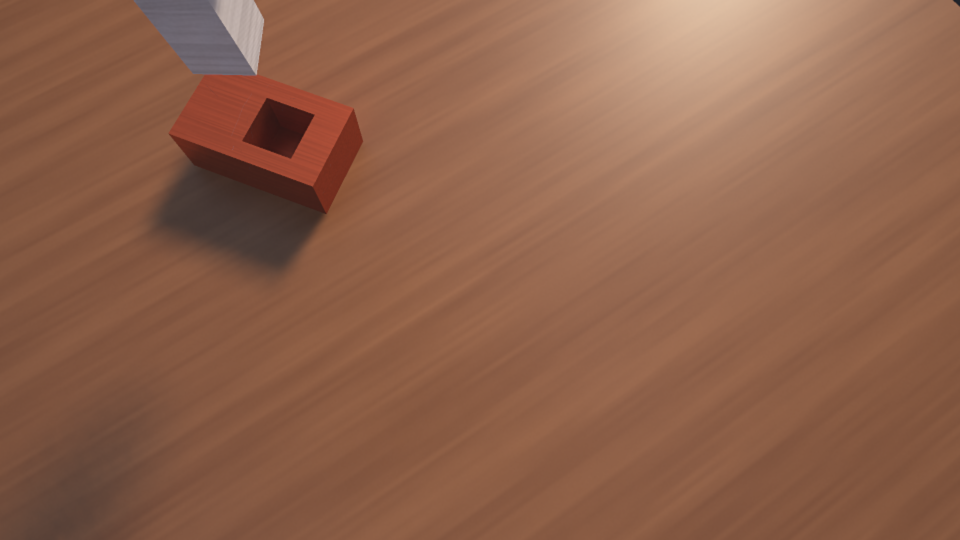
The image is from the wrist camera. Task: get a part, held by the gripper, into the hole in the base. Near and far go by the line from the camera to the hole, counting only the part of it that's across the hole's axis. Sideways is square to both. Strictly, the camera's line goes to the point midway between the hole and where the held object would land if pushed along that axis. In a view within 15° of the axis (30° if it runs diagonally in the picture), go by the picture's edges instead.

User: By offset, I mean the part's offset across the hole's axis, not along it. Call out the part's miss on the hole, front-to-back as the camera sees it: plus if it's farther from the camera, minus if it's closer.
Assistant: -8.5 mm
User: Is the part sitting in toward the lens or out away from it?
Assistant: in
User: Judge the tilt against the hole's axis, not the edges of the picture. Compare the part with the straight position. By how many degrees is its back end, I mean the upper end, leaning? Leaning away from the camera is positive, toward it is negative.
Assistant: -3°
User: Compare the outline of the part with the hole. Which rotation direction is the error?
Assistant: Counterclockwise
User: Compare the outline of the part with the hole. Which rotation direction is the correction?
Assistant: Clockwise
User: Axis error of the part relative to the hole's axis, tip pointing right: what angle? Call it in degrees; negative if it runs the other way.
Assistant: 4
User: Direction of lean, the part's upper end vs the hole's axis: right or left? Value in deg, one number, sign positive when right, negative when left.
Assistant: -4
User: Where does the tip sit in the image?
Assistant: (229, 46)
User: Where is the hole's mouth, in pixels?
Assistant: (278, 127)
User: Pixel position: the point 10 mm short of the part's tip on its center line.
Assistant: (208, 14)
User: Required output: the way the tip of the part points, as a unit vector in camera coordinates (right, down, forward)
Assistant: [0.02, 0.25, 0.97]
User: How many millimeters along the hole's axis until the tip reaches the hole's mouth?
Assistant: 43.7 mm
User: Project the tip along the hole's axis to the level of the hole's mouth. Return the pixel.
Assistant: (286, 155)
